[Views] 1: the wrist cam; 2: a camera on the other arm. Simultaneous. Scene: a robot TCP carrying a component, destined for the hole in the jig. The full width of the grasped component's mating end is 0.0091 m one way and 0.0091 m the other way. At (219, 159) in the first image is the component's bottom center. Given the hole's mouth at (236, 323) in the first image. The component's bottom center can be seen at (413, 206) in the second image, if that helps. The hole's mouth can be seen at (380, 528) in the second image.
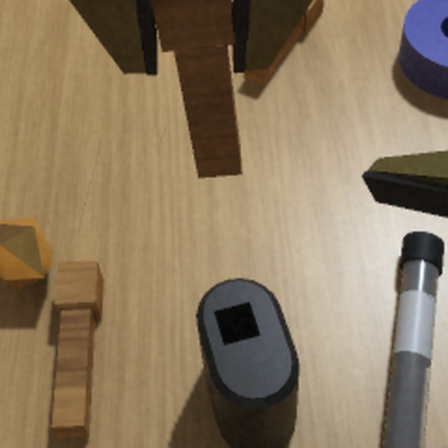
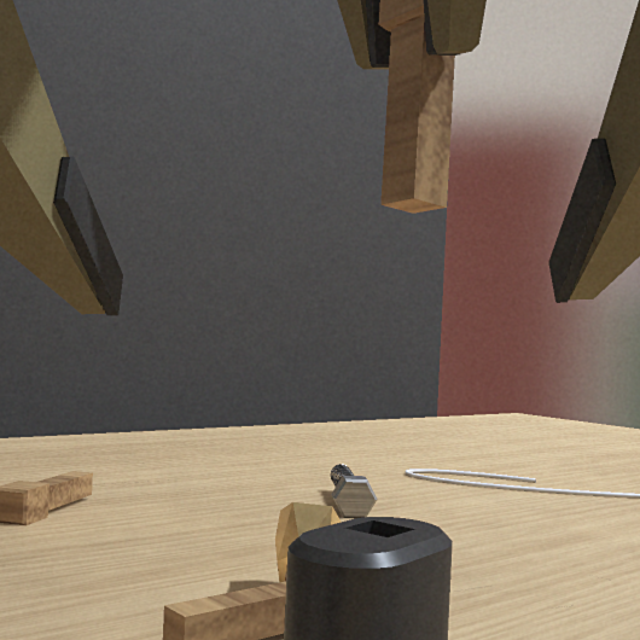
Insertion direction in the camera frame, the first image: [0.09, 0.66, 0.74]
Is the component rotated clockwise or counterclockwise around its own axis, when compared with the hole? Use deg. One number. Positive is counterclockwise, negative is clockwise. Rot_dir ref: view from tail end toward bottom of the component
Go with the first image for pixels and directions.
-13
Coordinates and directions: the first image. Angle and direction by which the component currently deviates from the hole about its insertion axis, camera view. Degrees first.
13° clockwise
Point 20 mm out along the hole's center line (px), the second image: (384, 424)
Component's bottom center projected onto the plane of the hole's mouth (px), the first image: (230, 301)
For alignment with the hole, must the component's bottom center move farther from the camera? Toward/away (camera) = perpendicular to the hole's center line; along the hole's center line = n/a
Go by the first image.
No
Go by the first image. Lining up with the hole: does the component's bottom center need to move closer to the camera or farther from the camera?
Closer
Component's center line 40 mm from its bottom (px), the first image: (195, 9)
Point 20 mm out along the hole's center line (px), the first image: (234, 285)
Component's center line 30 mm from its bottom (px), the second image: (422, 57)
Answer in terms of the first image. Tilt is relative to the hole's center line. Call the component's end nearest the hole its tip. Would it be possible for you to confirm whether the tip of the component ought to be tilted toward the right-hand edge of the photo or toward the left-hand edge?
It ought to be tilted toward the left-hand edge.
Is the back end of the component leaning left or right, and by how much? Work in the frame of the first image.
Left, 3°
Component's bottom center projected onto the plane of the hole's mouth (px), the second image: (398, 523)
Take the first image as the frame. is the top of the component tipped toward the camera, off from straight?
no
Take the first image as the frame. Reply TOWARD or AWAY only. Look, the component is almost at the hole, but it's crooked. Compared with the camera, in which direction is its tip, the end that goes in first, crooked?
TOWARD
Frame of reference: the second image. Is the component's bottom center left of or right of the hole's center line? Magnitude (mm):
Right, 3.6 mm
